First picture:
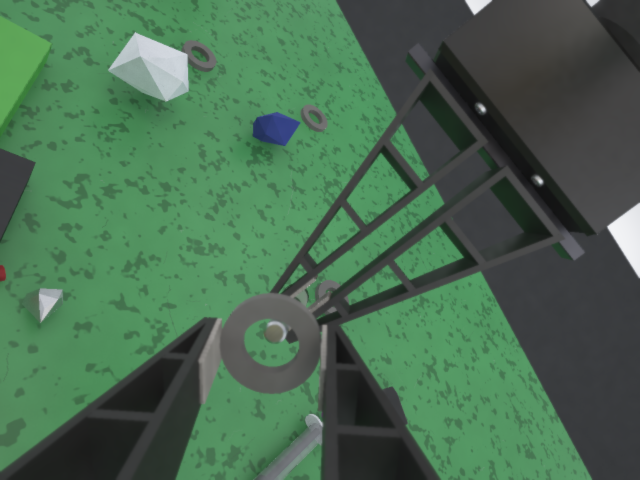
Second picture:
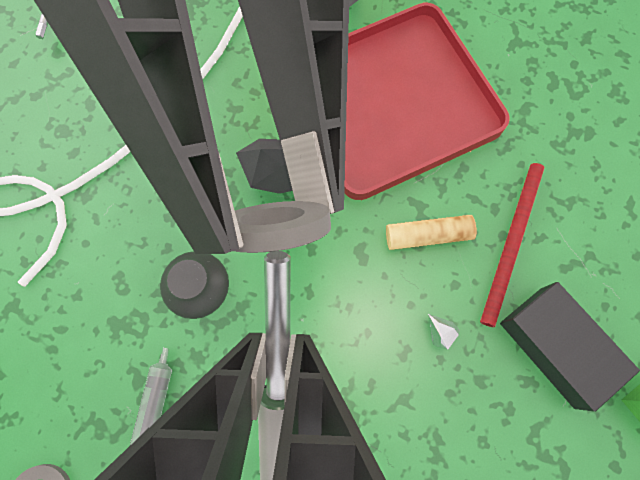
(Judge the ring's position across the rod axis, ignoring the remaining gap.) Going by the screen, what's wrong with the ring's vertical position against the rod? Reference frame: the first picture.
It's low

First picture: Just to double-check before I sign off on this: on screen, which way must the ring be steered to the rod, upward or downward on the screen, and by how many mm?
Upward, 1 mm

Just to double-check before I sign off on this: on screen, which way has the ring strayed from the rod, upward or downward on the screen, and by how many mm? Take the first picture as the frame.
Downward, 1 mm

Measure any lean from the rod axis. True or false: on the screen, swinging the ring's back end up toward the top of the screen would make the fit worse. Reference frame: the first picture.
False

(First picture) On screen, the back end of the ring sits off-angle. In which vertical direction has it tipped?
Down

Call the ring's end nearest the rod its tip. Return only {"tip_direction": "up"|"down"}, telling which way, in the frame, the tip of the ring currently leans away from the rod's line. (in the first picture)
{"tip_direction": "up"}
